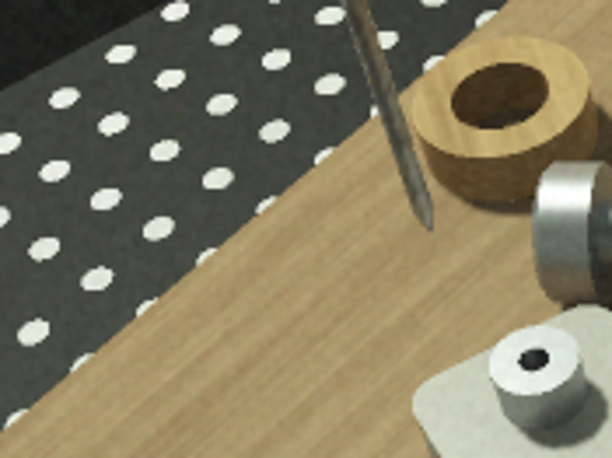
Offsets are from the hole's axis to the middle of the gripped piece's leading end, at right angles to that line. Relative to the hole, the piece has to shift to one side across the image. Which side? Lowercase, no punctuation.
right

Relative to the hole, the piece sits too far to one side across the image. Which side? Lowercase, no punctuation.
left
